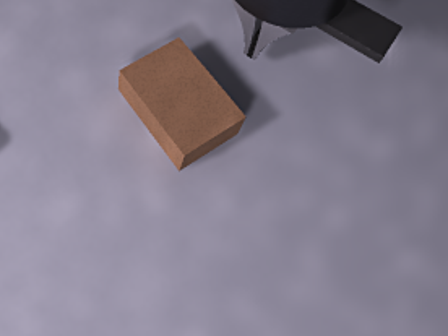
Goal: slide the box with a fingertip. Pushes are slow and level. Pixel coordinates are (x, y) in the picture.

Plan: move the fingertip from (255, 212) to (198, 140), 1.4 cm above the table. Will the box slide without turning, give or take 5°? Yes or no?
Yes
